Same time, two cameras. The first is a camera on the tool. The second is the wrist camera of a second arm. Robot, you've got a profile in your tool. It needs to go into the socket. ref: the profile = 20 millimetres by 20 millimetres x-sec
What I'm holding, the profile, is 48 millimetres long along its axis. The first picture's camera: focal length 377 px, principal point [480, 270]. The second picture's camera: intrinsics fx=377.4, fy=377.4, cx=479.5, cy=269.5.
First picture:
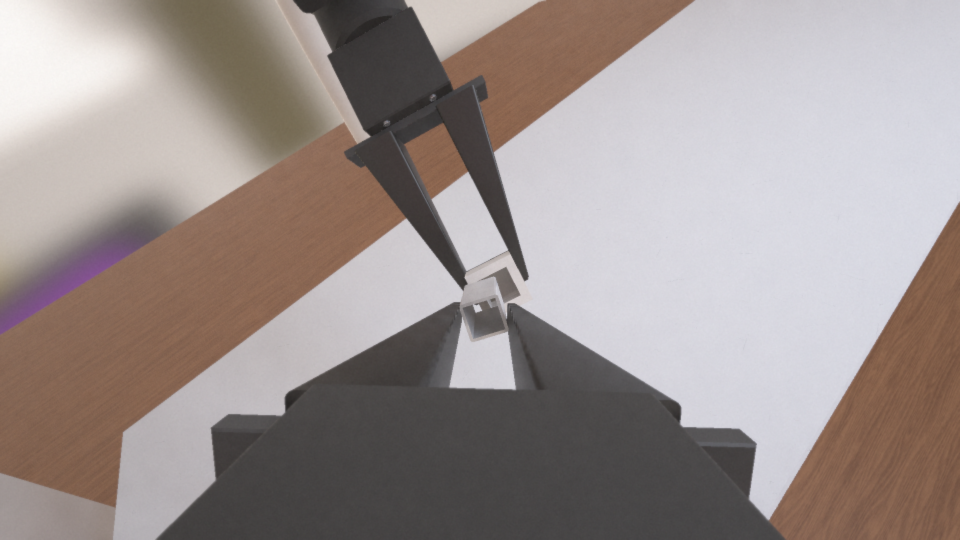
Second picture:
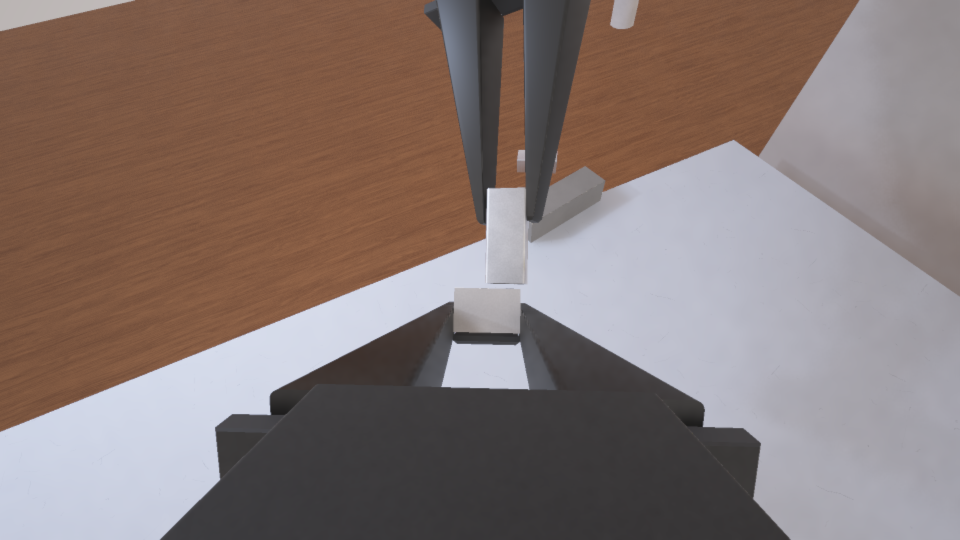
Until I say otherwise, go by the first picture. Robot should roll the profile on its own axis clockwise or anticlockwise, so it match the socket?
anticlockwise
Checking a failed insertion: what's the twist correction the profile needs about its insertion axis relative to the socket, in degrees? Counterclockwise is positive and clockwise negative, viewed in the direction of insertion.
9.5°
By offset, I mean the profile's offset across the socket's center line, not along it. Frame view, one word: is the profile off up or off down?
down
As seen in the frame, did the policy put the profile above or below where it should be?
Below
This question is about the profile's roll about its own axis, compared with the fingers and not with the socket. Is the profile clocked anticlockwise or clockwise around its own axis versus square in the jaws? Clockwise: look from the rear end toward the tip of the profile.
Anticlockwise
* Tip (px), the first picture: [484, 296]
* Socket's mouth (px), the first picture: [499, 288]
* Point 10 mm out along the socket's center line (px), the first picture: [499, 291]
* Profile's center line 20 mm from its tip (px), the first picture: [484, 304]
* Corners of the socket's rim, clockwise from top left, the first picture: [476, 281], [506, 266], [520, 295], [491, 309]
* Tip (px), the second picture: [506, 283]
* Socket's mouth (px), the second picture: [487, 288]
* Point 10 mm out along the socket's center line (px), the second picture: [487, 269]
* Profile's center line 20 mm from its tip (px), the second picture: [507, 245]
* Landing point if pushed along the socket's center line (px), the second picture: [506, 288]
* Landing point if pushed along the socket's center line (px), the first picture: [484, 295]
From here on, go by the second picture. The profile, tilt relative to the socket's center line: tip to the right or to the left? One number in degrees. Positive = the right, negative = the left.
-0.2
